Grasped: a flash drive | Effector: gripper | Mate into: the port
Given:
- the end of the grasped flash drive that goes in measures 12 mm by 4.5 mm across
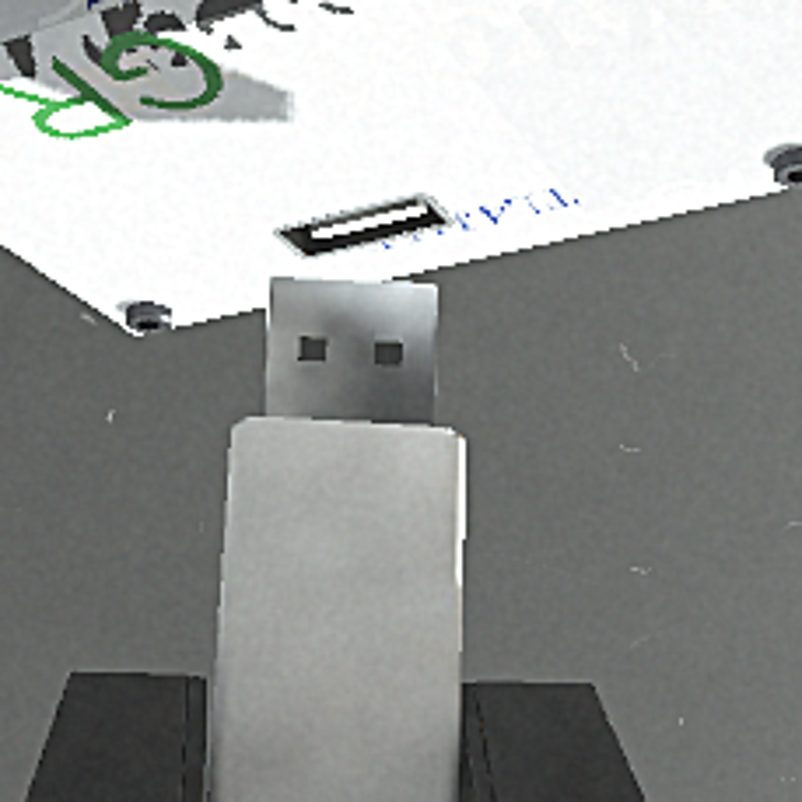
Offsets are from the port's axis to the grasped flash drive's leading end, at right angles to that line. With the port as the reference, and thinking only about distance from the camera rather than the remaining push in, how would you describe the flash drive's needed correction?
Further from the camera
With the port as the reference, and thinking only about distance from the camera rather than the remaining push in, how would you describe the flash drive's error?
Closer to the camera than the target
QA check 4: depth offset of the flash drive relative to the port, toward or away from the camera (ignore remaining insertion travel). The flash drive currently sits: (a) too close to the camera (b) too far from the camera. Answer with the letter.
a
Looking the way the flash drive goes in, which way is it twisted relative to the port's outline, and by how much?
Clockwise, 30.2°
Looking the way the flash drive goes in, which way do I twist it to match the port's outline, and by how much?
Counterclockwise, 30.2°
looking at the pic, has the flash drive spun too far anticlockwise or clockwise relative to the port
clockwise
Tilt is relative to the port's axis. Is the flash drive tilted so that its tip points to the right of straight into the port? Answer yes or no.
yes
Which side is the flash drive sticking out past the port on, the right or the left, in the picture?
left
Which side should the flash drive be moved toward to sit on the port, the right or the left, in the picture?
right
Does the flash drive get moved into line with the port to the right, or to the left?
right
